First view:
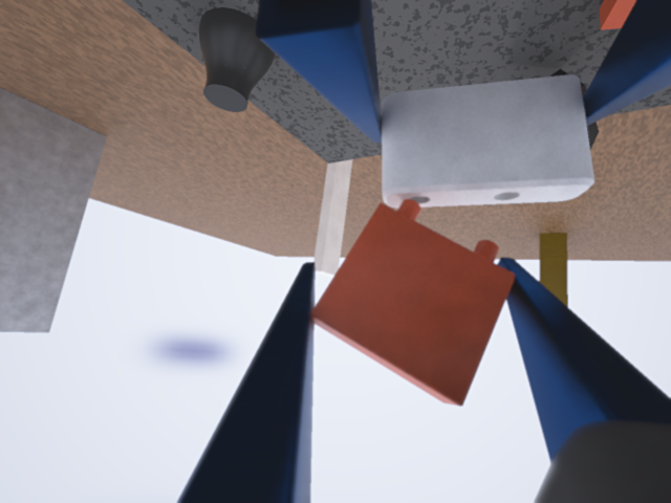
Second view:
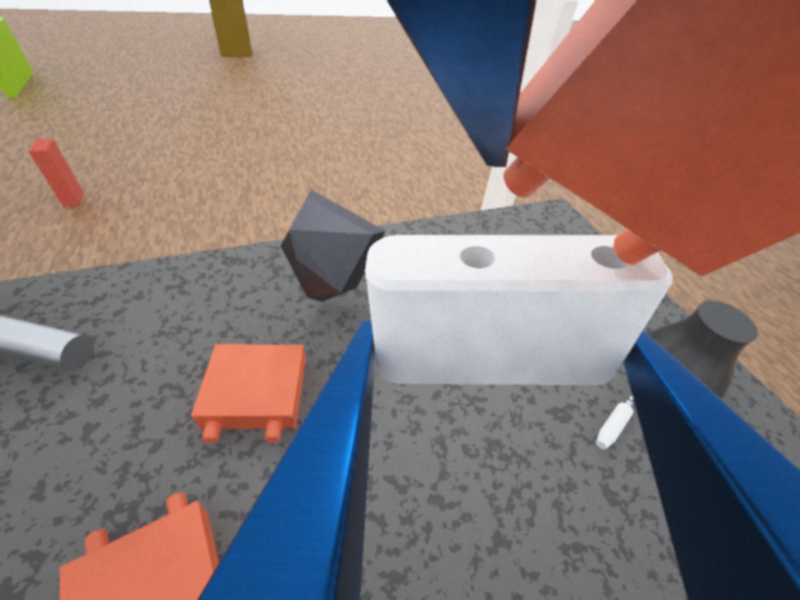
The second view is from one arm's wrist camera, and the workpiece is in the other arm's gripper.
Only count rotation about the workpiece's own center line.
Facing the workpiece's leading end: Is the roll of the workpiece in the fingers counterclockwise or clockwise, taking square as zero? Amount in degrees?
counterclockwise, 3.5 degrees
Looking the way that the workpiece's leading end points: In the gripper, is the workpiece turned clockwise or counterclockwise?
clockwise
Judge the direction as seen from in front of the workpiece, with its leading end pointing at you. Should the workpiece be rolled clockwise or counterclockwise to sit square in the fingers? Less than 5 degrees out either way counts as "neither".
neither
